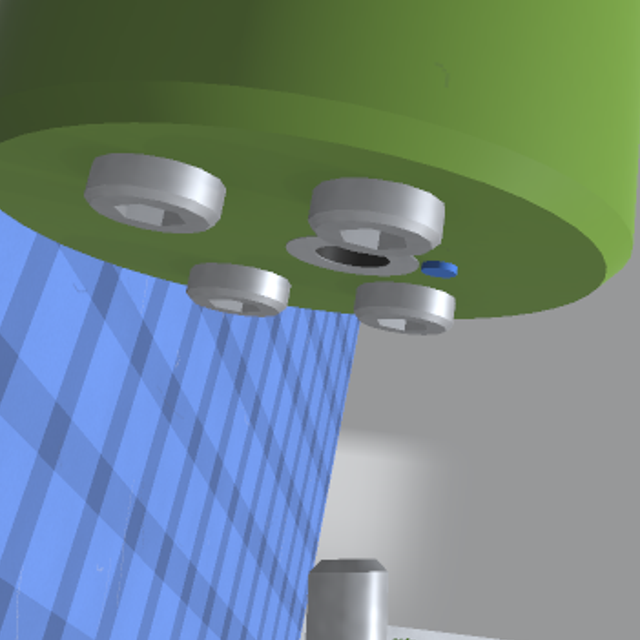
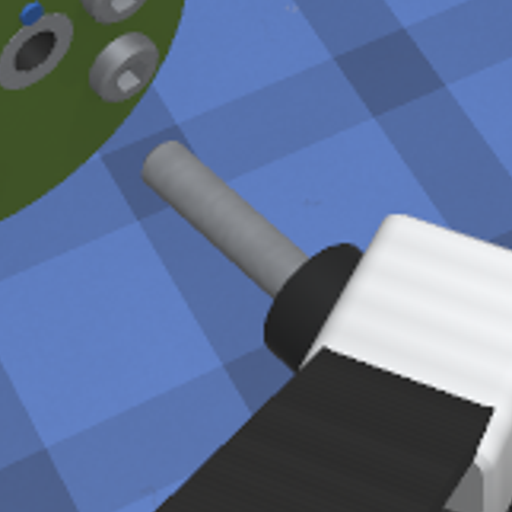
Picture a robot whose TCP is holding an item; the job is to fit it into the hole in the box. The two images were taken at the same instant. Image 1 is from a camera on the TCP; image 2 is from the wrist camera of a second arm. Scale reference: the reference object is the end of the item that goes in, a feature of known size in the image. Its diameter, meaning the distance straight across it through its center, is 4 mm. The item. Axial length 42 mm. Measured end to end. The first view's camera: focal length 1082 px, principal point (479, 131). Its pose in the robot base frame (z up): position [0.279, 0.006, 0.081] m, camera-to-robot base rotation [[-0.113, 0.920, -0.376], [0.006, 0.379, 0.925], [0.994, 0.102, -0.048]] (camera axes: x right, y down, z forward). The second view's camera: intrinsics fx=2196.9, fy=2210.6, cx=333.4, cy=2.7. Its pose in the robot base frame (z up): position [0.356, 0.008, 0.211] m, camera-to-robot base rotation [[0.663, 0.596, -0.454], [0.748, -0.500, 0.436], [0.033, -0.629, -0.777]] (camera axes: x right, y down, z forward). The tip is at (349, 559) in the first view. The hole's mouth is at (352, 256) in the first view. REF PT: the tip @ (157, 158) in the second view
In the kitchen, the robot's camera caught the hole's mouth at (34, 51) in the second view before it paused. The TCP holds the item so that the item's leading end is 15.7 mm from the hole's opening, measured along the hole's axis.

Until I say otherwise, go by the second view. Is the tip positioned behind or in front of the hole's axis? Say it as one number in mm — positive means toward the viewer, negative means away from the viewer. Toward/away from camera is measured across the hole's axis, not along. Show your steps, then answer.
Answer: The second view: tip at (157, 158), hole at (34, 51)
The first view: tip at (349, 559), hole at (352, 256)
Let g be the gap along the axis, d the offset away from the second view's camera, and s the offset to the right in the second view
s ≈ 0.9 mm
In the second view it looks 12.2 mm out along the axis: 0.85 g + 0.53 d = 12.2
In the first view it looks 2.3 mm across the axis (right is positive): -0.85 d + 0.52 s = 2.3
Solving: g = 15.7 mm, d = -2.2 mm
=> 2.2

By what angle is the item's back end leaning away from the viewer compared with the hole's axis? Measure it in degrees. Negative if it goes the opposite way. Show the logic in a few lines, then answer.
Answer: If it were straight, the item would be seen about 62° from end-on
It's seen about 56° from end-on
Its back end leans 62 - 56 = 6° toward the viewer, so its tip points away from the viewer
=> -6
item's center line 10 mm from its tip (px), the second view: (242, 234)
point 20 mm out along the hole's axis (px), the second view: (193, 212)
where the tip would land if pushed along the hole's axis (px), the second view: (33, 33)
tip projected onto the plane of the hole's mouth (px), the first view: (393, 261)
